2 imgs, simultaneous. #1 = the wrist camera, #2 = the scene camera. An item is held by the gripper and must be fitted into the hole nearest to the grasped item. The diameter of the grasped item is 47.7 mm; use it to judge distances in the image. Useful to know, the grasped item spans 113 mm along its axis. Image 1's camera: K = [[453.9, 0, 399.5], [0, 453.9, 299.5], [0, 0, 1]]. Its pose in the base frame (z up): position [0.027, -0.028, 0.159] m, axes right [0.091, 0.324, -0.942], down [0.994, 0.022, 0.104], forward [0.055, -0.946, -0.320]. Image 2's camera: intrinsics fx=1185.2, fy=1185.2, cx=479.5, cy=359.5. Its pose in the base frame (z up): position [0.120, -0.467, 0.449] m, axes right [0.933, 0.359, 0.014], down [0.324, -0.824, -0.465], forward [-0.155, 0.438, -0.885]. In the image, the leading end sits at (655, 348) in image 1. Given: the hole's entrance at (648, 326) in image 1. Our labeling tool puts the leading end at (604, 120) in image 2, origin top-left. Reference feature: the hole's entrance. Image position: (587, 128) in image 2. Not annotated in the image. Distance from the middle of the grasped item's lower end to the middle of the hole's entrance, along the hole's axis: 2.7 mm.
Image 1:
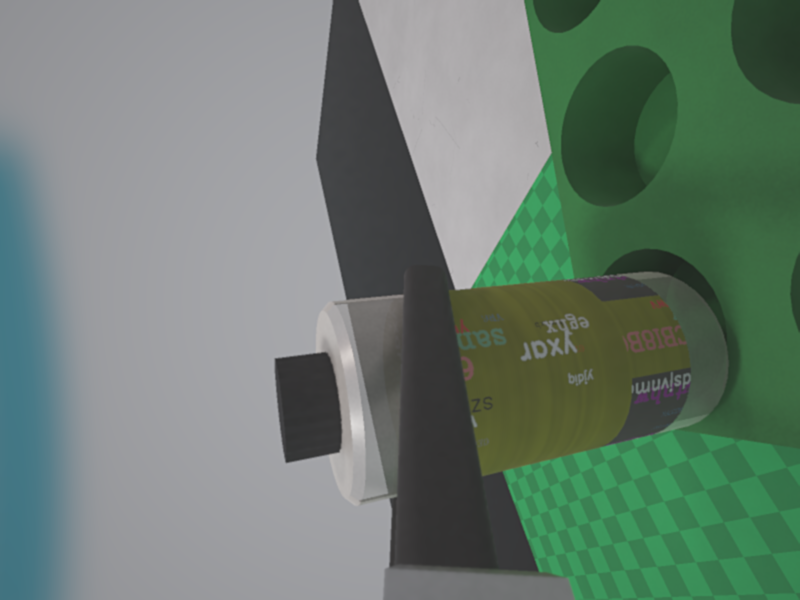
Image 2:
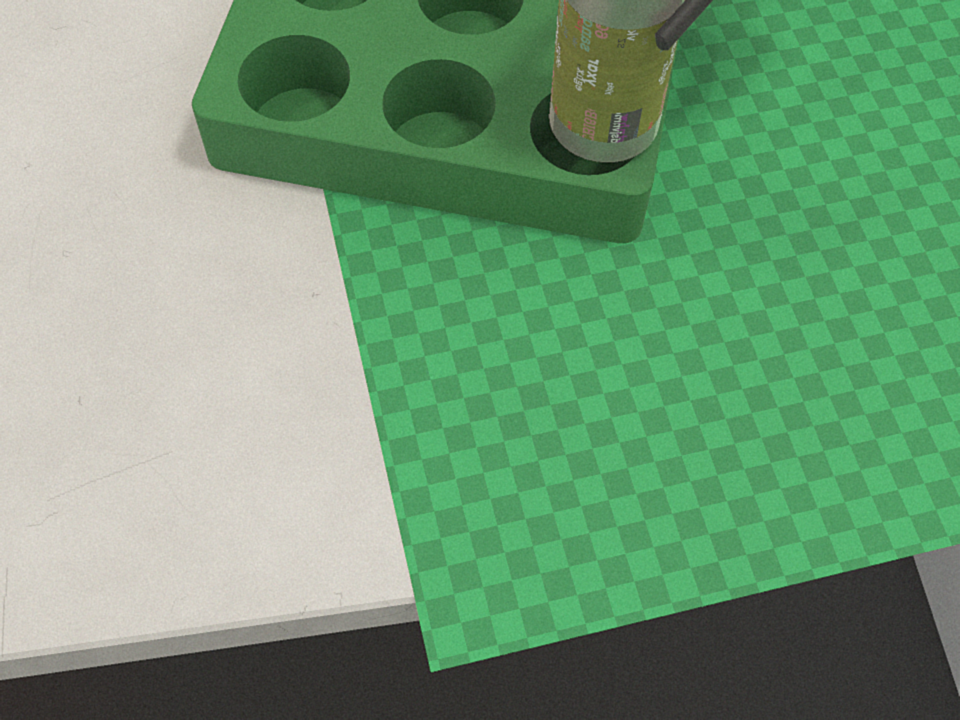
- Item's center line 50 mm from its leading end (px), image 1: (516, 370)
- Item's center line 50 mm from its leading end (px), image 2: (615, 40)
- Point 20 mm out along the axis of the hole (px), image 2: (591, 98)
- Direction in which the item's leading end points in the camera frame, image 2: [0.00, 0.47, 0.88]
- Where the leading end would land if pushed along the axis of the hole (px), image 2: (603, 124)
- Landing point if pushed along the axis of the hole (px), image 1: (662, 347)
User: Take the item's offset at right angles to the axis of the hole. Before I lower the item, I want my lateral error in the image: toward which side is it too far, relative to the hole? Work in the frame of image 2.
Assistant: The right.
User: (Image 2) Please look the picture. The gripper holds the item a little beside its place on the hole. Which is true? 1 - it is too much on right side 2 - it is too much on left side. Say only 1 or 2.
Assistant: 1
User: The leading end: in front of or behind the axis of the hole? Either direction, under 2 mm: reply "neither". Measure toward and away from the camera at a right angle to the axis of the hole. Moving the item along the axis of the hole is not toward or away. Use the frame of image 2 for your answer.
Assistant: Behind
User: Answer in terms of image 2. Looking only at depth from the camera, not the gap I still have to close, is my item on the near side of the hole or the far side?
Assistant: It's on the far side.
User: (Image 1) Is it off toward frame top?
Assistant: No
